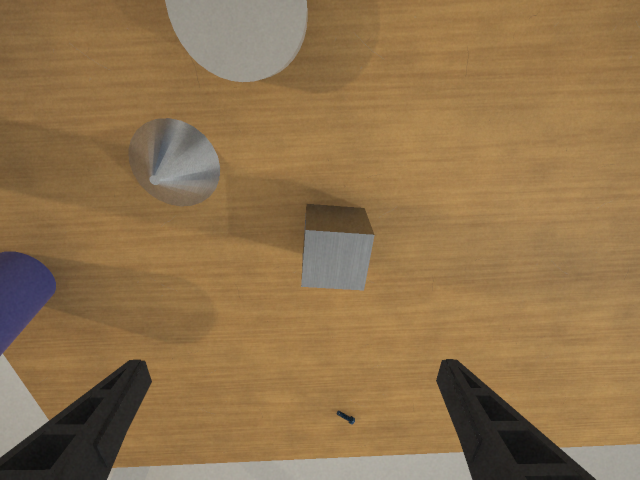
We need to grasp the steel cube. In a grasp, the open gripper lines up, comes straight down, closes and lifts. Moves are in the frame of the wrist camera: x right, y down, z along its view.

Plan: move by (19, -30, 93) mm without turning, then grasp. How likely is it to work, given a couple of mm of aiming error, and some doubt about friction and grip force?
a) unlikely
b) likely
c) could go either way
a

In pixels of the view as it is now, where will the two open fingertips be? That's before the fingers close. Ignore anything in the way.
(255, 265) and (416, 267)

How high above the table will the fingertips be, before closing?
54 mm
